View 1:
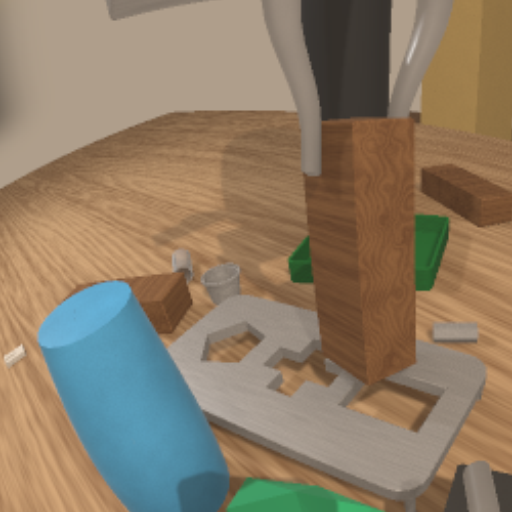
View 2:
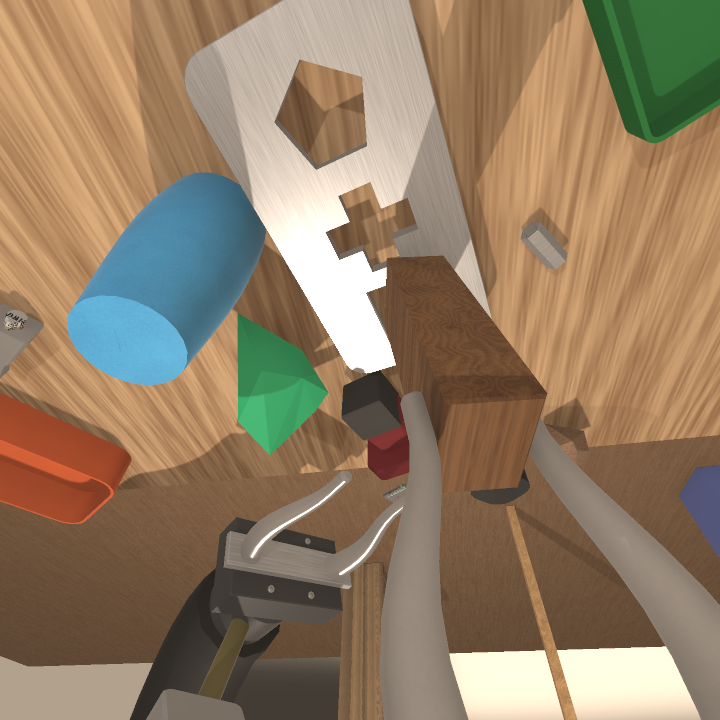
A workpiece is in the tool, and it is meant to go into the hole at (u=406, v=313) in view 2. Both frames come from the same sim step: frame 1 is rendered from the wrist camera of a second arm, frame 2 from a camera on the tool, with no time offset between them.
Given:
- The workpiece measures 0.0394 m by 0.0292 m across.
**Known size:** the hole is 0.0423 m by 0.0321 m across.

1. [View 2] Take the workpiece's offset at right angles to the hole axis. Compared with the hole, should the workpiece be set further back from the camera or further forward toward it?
Further back
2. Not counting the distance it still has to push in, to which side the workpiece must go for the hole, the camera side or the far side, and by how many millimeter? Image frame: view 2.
To the far side, 19.3 mm.
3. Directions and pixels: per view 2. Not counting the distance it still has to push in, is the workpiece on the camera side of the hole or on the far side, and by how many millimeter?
On the camera side, 19.3 mm.
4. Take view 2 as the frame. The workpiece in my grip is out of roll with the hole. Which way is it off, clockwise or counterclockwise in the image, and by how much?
Clockwise, by 23°.
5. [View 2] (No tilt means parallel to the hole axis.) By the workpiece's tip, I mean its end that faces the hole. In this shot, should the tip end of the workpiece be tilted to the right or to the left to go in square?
It should be tilted to the right.
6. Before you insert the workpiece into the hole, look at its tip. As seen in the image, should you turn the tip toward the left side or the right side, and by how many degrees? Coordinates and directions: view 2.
The right side, 7 degrees
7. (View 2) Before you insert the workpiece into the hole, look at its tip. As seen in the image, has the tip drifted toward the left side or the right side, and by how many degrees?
The left side, 7 degrees
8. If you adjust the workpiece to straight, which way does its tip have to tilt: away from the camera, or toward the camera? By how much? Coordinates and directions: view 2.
Toward the camera, 6 degrees
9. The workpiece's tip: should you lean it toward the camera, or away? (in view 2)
toward
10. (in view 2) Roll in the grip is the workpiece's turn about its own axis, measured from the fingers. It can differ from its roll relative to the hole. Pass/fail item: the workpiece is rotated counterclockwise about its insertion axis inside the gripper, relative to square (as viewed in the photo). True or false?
True
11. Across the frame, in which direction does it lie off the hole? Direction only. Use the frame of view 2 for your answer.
right
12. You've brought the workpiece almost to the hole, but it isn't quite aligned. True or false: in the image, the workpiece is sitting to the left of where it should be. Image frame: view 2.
False
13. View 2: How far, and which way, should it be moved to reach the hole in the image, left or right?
5.1 mm left
